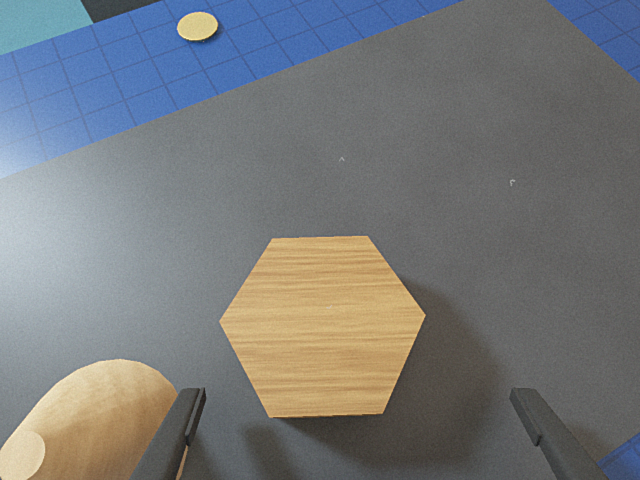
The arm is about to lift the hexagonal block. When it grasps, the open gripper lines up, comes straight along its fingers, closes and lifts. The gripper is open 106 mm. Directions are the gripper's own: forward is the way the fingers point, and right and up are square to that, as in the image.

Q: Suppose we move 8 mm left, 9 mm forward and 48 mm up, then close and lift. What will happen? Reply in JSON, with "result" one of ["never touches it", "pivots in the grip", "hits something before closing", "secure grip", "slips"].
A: {"result": "never touches it"}
